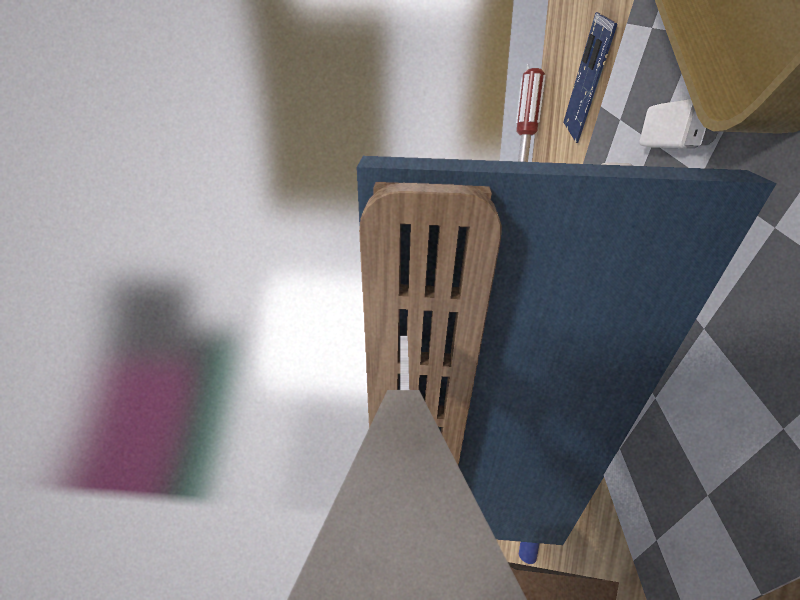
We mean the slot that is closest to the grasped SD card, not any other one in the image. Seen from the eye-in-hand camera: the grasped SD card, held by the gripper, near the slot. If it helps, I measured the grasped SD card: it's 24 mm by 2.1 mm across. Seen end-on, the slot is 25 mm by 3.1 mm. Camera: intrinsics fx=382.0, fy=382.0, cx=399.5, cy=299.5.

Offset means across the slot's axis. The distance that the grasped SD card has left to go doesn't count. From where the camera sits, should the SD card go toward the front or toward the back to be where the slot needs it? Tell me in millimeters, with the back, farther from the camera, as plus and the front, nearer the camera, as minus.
+1.2 mm
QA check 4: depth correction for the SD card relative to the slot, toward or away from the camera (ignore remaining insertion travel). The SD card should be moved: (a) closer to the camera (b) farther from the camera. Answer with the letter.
b
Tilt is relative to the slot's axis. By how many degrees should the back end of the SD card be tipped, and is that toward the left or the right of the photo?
4°, toward the left.
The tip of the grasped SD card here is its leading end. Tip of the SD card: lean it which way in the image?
Right
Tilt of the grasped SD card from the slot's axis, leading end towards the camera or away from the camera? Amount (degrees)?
Away, 6 degrees
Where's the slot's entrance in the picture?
(402, 337)
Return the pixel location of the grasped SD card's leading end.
(403, 366)
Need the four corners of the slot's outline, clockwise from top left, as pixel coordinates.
(398, 308), (408, 309), (406, 364), (397, 363)
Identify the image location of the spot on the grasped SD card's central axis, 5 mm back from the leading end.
(404, 377)
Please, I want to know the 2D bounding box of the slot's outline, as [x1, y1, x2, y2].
[397, 308, 408, 364]
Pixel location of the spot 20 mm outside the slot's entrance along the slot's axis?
(398, 381)
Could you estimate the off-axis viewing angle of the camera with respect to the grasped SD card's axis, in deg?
40 degrees
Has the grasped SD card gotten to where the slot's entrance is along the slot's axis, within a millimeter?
No
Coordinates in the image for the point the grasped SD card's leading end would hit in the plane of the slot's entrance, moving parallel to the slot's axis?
(406, 335)
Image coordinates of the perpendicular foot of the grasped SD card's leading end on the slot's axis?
(399, 369)
